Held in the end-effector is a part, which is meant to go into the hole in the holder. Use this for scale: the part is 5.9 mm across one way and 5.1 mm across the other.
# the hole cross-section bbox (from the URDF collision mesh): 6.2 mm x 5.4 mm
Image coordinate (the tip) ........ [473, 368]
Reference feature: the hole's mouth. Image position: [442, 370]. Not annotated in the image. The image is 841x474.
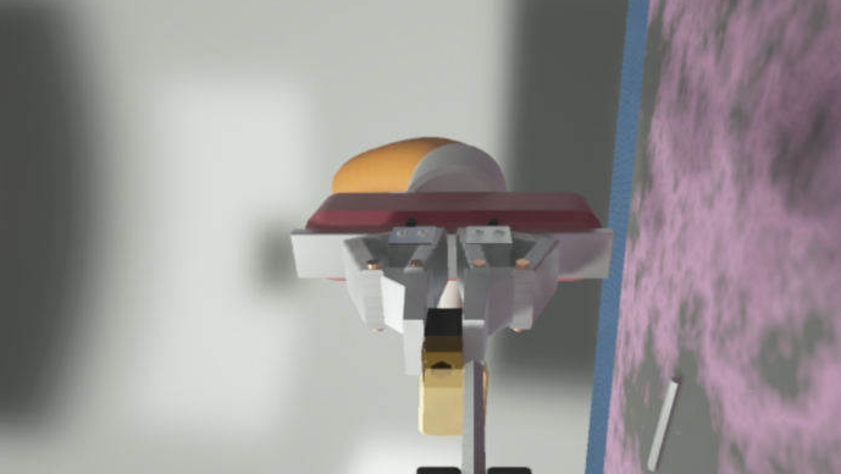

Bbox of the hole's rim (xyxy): [432, 362, 451, 378]
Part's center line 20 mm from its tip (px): [473, 421]
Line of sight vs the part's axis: 38 degrees
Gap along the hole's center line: 2.5 mm
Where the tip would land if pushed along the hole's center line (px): [473, 362]

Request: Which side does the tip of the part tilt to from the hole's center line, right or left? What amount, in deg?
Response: 0 degrees

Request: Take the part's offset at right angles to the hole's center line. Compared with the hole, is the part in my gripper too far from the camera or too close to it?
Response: It's too close to the camera.

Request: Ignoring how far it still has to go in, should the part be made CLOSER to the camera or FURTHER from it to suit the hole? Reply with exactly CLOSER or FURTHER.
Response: FURTHER
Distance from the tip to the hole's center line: 9.4 mm
